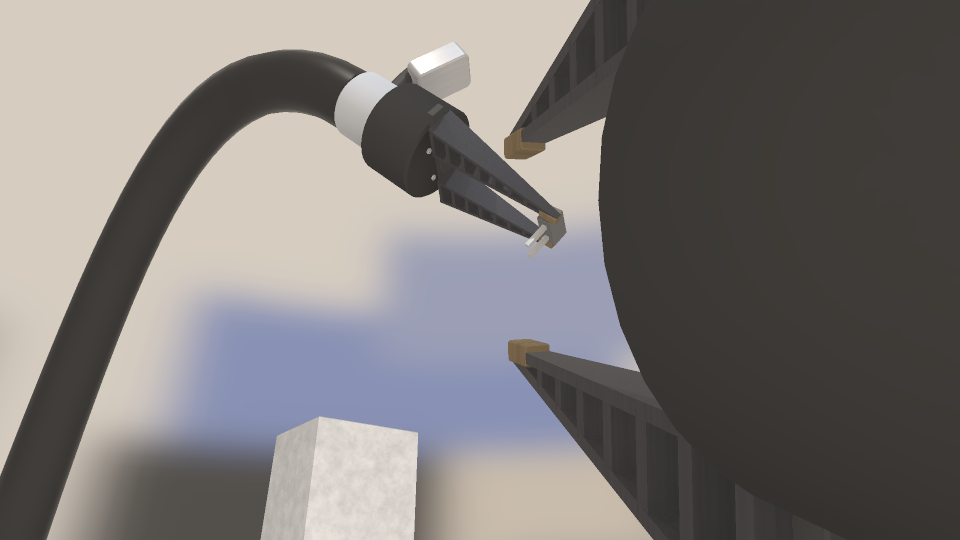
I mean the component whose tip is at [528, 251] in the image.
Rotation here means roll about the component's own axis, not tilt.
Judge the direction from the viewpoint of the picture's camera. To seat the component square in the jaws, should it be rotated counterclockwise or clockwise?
clockwise
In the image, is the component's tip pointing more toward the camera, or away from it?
toward
